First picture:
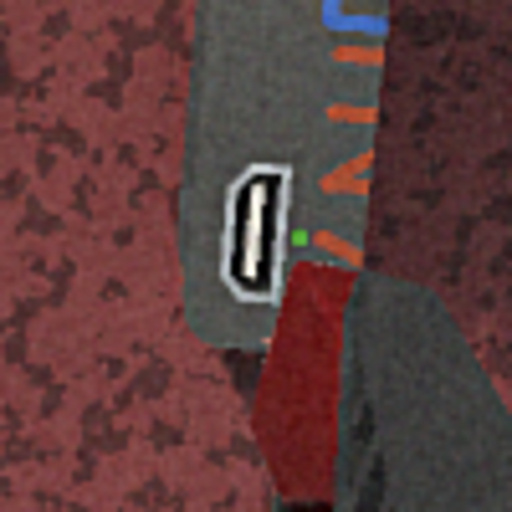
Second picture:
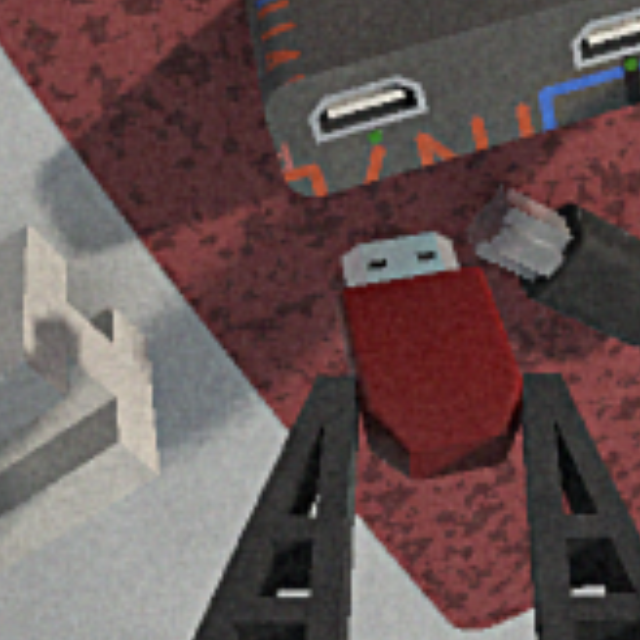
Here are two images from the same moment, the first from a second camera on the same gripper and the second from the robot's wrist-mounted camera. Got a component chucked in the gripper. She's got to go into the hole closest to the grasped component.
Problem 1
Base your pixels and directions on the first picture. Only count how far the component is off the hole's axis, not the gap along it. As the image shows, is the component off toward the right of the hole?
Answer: Yes
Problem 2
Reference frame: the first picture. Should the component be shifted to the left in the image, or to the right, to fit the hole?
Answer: It should be shifted to the left.
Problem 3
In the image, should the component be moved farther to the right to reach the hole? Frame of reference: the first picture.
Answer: No
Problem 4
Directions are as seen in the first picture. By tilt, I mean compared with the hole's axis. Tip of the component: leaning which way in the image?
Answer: Left
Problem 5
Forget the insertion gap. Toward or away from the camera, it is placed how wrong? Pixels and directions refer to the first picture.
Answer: Too far away from the camera
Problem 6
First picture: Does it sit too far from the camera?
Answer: Yes.
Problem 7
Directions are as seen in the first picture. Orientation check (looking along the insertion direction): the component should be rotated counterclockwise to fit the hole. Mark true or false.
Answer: True
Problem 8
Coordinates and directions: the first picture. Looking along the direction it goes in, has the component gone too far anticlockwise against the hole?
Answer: No
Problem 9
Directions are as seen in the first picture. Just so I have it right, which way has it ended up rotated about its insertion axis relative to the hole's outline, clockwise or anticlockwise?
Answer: Clockwise
